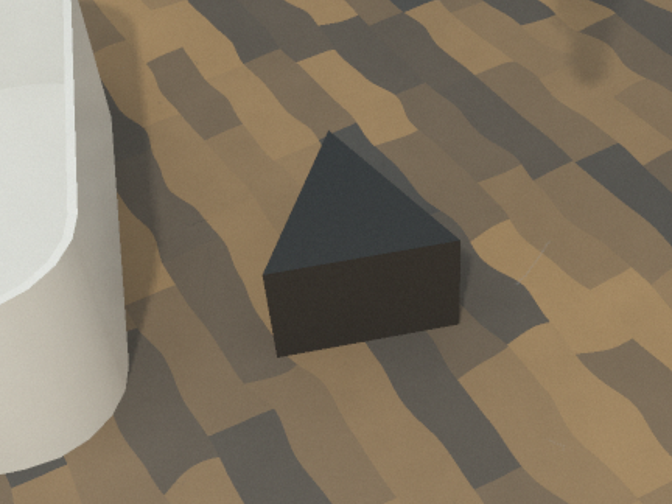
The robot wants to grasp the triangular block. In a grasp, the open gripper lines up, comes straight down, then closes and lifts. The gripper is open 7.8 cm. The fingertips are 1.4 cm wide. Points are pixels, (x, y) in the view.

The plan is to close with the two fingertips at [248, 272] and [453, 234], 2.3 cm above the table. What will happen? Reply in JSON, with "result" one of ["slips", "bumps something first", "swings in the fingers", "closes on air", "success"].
{"result": "success"}
